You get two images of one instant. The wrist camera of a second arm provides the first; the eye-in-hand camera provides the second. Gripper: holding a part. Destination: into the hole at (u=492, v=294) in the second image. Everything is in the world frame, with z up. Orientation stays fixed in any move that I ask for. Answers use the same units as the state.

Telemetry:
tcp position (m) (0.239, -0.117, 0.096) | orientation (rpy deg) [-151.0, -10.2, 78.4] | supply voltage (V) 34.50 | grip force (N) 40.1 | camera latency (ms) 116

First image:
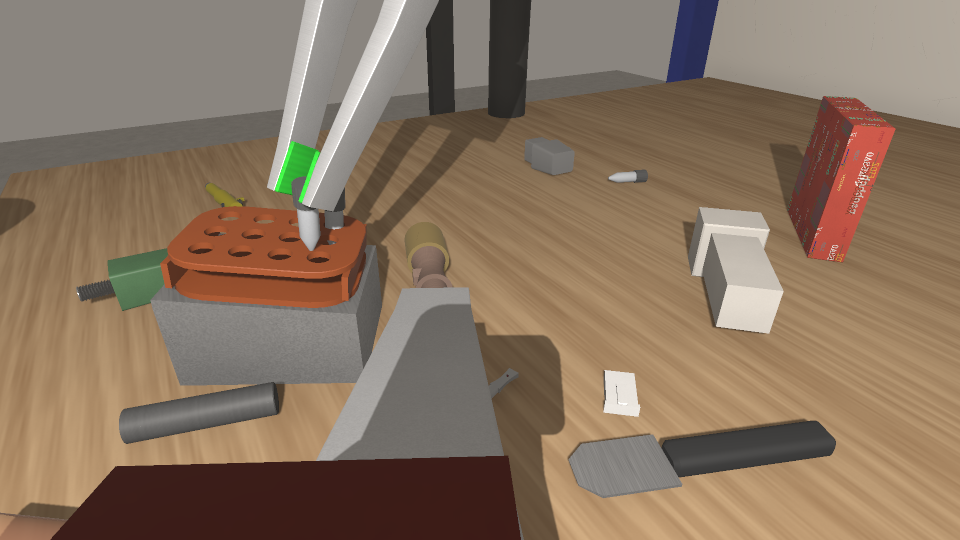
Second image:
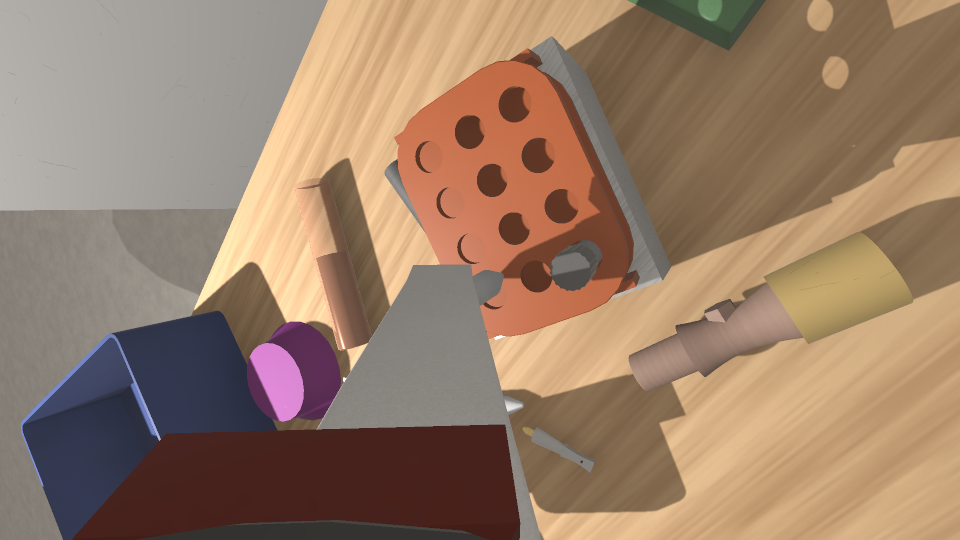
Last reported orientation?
[-151.0, -10.2, 78.4]
